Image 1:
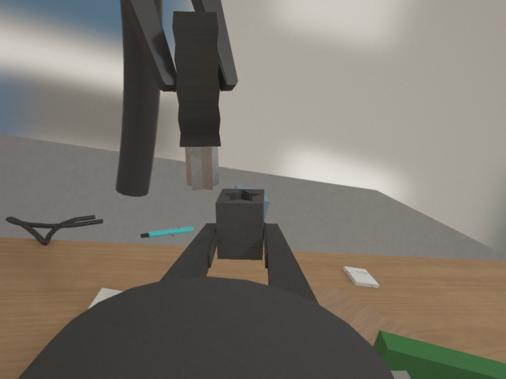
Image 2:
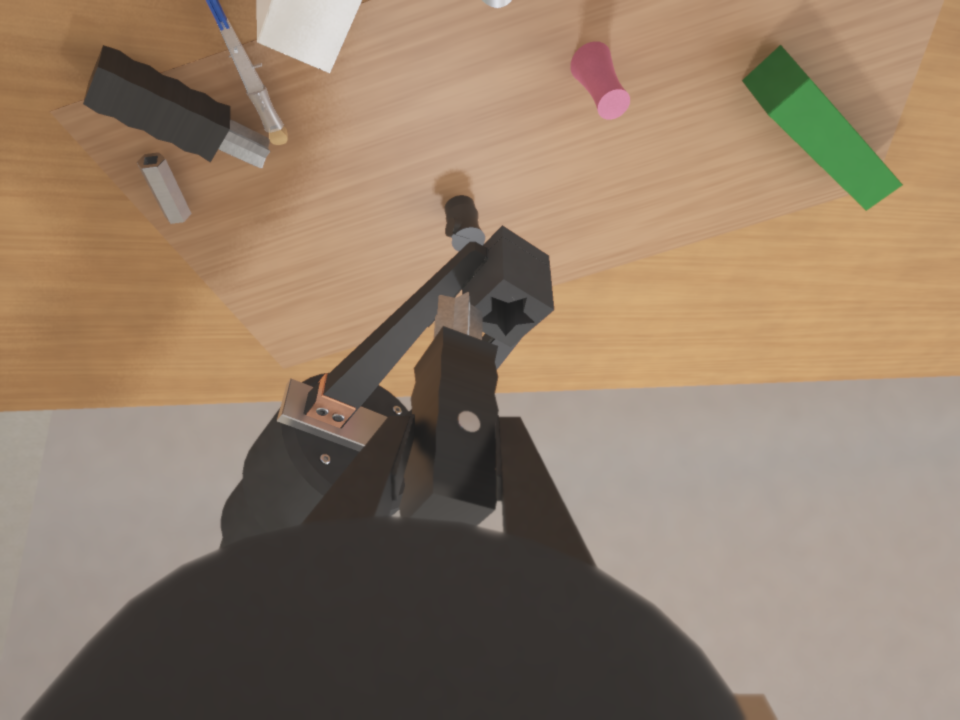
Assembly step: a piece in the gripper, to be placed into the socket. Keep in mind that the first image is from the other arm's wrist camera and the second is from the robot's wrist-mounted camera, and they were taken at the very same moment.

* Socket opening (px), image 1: (241, 195)
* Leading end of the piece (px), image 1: (202, 186)
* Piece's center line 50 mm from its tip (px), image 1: (198, 86)
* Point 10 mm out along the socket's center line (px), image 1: (241, 177)
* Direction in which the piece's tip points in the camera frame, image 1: [-0.01, 0.95, 0.31]
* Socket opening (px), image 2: (507, 315)
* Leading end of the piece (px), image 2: (457, 307)
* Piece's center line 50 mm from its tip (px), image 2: (451, 424)
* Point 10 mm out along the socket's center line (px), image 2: (507, 334)
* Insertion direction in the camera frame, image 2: [0.01, -0.74, 0.67]
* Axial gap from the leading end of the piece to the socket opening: 6.0 mm
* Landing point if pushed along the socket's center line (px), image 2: (458, 295)
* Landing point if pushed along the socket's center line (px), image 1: (203, 197)
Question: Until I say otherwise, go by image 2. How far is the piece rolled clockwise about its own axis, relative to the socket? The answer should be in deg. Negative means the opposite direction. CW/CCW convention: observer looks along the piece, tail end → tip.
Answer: -9.7
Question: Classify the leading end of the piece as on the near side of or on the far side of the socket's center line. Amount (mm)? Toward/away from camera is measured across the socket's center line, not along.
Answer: Near side, 9.2 mm
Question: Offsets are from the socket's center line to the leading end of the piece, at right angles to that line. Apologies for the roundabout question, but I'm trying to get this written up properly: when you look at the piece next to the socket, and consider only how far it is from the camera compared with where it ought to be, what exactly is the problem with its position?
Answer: It's too close to the camera
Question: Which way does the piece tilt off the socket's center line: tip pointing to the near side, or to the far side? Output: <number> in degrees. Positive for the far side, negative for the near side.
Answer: -1.2
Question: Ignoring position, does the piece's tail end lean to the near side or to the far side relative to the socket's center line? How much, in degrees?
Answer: Far side, 1.2 degrees
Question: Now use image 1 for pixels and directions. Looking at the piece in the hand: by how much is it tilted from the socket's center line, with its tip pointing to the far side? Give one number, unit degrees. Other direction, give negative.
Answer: 1.1
